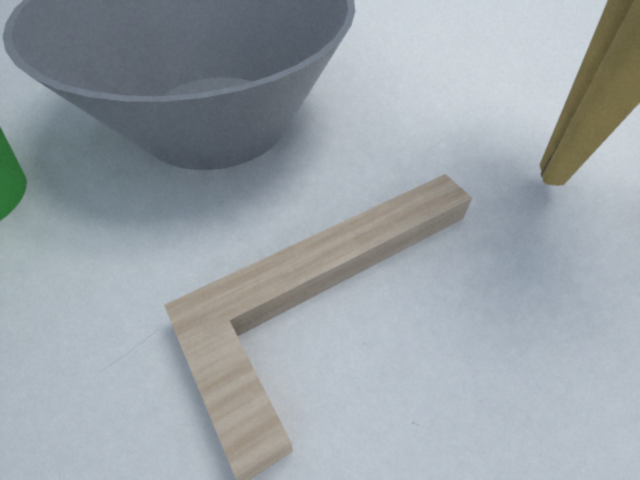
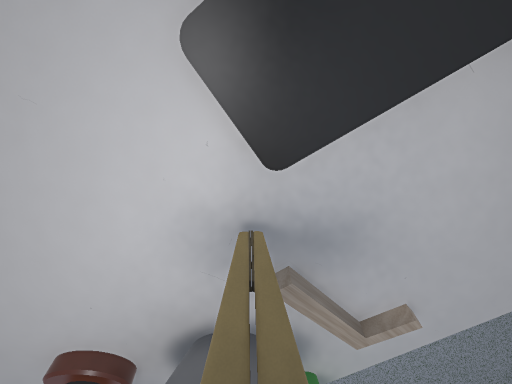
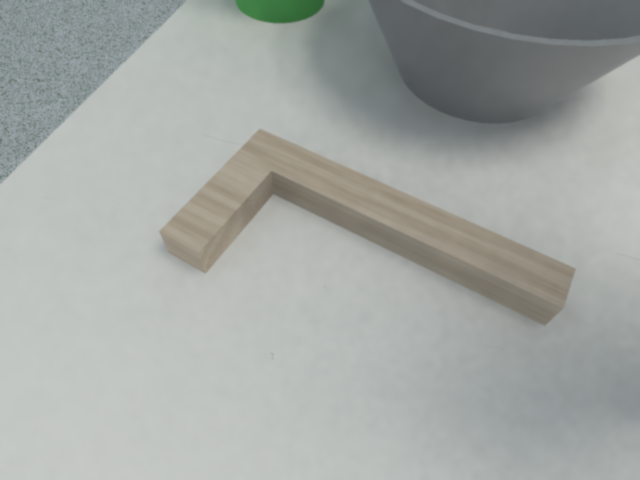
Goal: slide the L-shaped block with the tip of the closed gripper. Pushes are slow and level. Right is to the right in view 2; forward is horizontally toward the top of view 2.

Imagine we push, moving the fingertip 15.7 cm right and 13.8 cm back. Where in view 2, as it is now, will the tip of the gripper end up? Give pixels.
[409, 330]

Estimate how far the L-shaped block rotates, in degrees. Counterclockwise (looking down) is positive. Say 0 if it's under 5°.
-13

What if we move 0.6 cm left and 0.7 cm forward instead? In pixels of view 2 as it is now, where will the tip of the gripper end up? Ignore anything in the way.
[240, 227]
